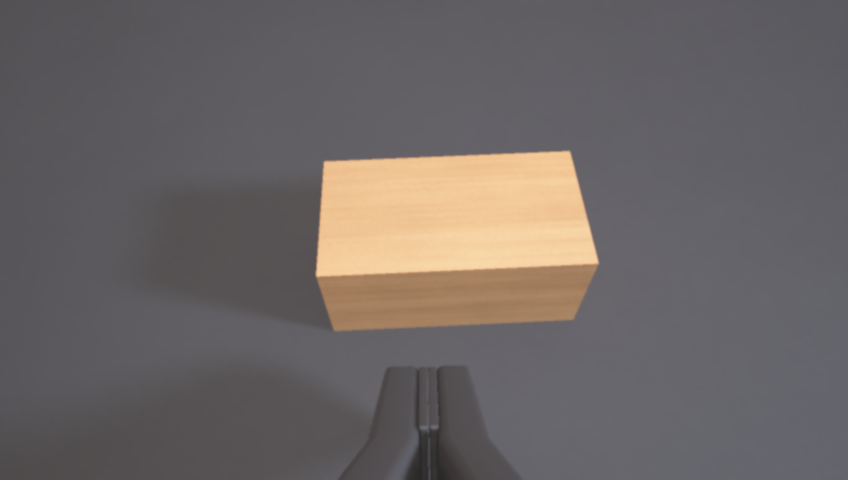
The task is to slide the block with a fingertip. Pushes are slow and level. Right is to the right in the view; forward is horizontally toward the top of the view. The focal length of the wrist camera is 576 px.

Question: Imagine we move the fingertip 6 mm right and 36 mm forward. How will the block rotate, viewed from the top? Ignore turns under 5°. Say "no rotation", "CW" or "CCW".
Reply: no rotation

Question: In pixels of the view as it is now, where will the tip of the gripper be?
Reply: (451, 260)

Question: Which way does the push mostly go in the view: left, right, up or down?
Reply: up
